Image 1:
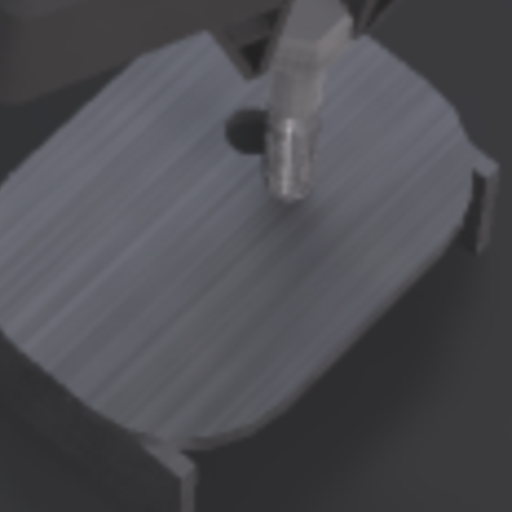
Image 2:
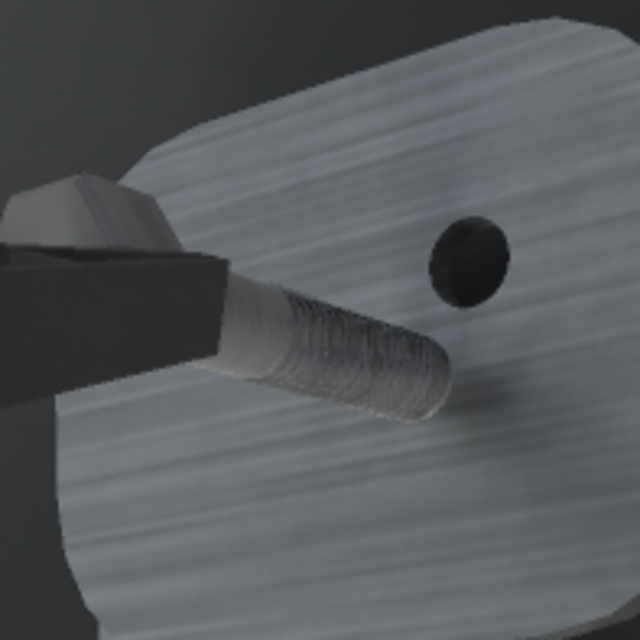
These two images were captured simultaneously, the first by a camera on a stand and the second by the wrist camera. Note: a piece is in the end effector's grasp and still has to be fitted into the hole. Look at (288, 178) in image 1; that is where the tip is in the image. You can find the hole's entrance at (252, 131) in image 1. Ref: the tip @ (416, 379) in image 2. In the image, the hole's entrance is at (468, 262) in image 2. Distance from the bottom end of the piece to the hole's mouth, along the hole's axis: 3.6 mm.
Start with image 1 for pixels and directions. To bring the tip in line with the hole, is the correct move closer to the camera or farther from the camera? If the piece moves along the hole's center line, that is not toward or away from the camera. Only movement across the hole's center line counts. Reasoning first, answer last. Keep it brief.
Image 1: tip at (288, 178), hole at (252, 131)
Image 2: tip at (416, 379), hole at (468, 262)
Let g be the gap along the axis, d the offset away from image 1's camera, and s the offset to the right in image 1
s ≈ 5.8 mm
In image 1 it looks -6.6 mm out along the axis: 0.51 g + 0.86 d - 0.01 s = -6.6
In image 2 it looks 0.4 mm out along the axis: 0.57 g - 0.28 d - 0.77 s = 0.4
Solving: g = 3.7 mm, d = -9.8 mm
Answer: farther
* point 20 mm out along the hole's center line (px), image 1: (255, 61)
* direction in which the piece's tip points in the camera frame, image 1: [-0.03, 0.57, 0.82]
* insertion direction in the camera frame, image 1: [-0.02, 0.57, 0.82]
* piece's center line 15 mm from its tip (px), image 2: (314, 348)
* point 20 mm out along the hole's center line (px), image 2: (336, 209)
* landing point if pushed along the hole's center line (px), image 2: (438, 386)
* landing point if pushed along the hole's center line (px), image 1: (287, 190)
